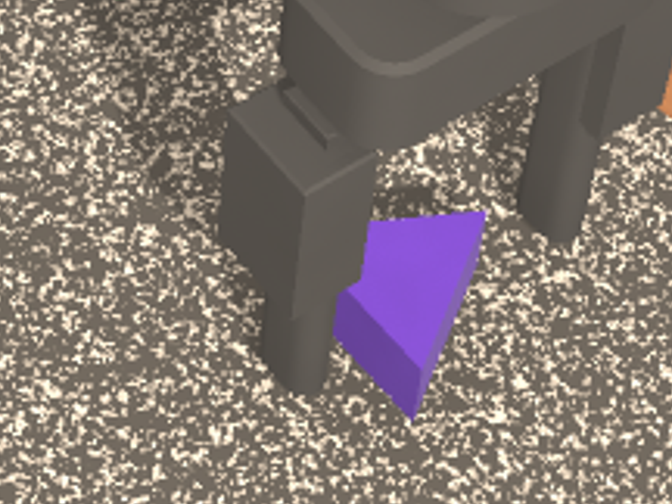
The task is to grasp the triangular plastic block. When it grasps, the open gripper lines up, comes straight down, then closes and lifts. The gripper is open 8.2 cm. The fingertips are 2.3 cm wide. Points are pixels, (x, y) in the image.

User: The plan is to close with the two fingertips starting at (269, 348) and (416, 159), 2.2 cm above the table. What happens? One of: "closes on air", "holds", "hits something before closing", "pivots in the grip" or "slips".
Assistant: slips
